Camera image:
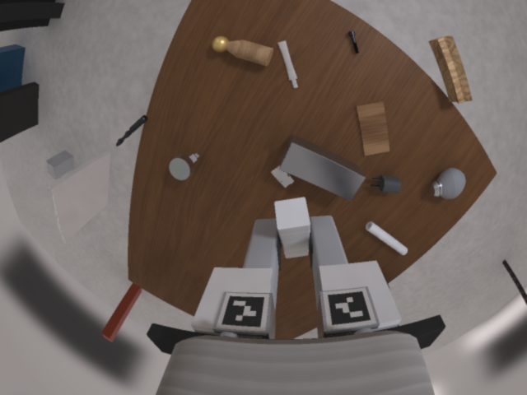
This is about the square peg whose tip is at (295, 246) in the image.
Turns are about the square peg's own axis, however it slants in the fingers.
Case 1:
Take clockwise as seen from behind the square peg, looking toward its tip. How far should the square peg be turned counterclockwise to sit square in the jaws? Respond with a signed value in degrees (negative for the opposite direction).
-5
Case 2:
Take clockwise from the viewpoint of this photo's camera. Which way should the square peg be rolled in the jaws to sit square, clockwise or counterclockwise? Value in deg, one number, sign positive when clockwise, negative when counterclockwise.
5
